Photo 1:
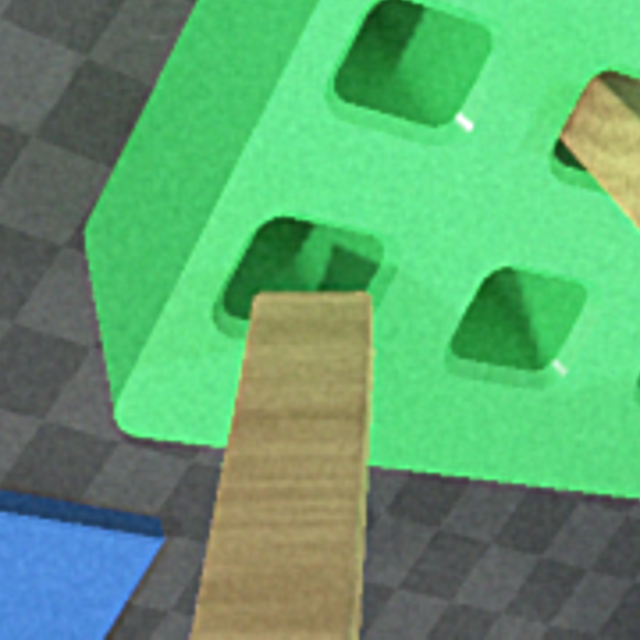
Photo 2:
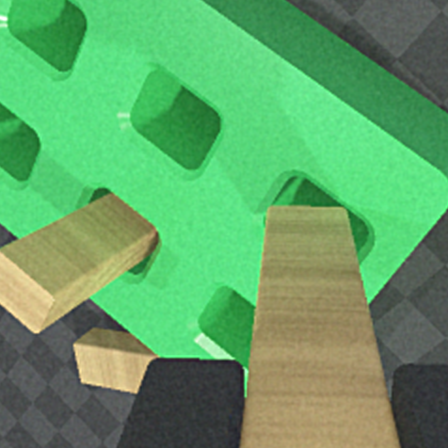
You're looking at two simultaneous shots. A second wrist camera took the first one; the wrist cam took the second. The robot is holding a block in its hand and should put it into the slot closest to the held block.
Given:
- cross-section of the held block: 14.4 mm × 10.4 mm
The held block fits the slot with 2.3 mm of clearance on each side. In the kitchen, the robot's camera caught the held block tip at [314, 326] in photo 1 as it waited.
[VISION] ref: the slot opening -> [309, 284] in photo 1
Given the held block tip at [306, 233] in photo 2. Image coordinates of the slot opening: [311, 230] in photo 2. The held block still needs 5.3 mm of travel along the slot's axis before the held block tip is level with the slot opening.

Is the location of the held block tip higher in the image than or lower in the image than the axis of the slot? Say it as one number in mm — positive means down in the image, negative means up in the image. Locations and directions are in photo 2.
-2

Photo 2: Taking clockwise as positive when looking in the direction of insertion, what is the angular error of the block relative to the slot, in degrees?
-30°

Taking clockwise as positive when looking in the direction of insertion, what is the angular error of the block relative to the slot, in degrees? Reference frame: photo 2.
-30°
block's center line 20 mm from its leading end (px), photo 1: [297, 469]
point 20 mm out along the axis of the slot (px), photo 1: [359, 402]
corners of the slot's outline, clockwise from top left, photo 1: [269, 219], [397, 248], [346, 346], [216, 323]
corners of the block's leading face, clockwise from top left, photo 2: [266, 205], [347, 207], [344, 260], [266, 258]
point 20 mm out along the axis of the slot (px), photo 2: [268, 276]
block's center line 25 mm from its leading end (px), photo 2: [309, 302]
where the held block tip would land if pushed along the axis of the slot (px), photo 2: [316, 222]
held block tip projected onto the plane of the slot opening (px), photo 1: [302, 298]

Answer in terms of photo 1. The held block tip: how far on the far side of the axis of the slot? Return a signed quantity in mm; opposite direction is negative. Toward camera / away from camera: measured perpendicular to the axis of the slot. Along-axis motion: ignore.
+1

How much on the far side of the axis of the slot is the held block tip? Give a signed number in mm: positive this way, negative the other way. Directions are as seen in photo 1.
+1
